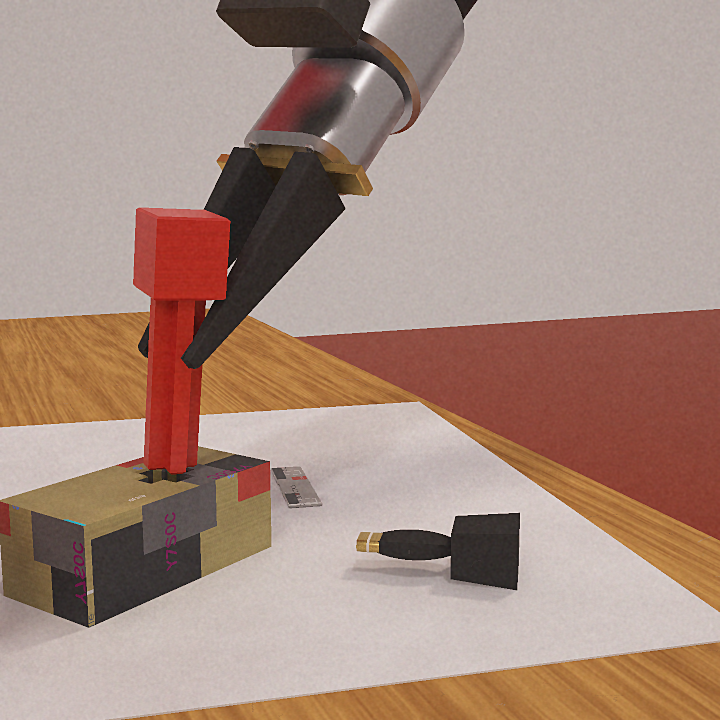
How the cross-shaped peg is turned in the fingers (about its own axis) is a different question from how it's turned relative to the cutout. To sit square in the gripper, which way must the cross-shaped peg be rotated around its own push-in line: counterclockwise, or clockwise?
It must be rotated counterclockwise, by 27 degrees.
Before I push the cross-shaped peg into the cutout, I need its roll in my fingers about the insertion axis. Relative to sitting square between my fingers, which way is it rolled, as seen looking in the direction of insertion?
Clockwise
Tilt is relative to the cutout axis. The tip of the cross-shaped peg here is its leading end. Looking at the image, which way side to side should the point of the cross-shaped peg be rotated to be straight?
Right
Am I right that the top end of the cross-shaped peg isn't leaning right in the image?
No
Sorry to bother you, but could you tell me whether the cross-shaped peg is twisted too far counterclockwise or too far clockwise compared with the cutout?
Clockwise
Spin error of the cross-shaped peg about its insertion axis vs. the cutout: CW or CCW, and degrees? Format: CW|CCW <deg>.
CW 27
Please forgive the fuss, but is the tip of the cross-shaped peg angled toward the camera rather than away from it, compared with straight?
No
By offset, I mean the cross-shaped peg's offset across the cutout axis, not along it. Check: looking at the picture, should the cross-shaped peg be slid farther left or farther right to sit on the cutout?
Farther left
